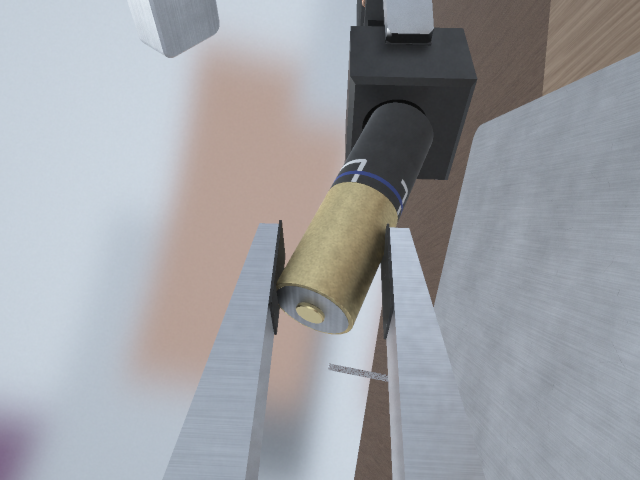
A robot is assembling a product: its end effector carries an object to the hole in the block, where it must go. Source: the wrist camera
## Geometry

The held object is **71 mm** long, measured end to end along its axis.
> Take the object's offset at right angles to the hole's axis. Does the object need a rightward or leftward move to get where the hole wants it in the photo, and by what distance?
Leftward, 2.0 mm
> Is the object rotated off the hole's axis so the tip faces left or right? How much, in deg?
Right, 21°
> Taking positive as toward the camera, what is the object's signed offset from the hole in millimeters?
+8.5 mm
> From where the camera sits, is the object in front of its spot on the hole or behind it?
in front
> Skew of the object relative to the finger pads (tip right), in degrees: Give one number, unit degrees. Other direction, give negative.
+21
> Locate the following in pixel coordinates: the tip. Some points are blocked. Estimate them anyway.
(401,130)
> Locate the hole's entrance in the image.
(394,126)
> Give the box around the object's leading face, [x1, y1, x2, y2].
[369, 102, 433, 156]
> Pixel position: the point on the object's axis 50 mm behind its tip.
(342,247)
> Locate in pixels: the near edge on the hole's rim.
(392,99)
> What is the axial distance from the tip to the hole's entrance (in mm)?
12.8 mm
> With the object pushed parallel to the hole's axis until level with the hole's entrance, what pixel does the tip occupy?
(398,105)
